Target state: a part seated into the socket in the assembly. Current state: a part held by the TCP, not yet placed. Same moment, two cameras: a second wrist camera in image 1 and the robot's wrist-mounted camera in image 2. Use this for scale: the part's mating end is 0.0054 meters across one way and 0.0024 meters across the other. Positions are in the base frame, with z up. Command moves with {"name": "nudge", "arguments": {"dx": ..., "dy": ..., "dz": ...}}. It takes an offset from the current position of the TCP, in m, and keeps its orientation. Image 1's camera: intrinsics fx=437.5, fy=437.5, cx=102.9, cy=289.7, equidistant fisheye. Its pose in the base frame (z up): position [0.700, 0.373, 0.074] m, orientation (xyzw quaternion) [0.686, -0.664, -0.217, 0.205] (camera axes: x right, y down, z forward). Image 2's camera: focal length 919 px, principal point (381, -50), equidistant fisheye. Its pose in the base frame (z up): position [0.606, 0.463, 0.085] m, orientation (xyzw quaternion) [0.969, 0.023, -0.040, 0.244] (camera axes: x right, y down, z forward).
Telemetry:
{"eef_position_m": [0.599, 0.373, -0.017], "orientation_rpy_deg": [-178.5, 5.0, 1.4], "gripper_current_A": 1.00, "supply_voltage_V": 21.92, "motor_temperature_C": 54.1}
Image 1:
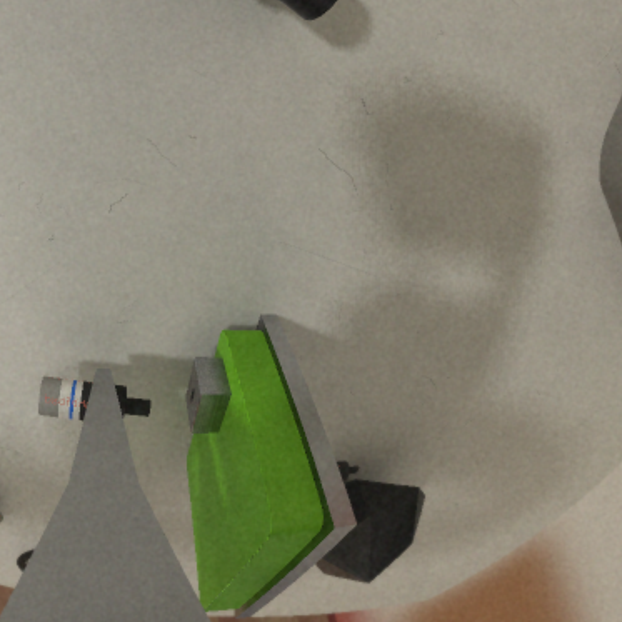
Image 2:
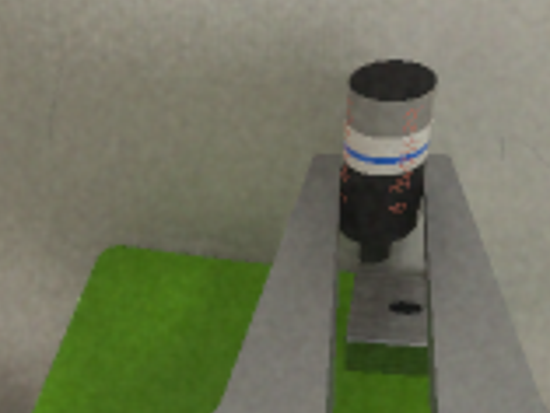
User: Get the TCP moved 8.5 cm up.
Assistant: {"name": "nudge", "arguments": {"dx": 0.000, "dy": 0.000, "dz": 0.085}}
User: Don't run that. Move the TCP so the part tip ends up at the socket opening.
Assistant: {"name": "nudge", "arguments": {"dx": 0.005, "dy": -0.012, "dz": -0.001}}
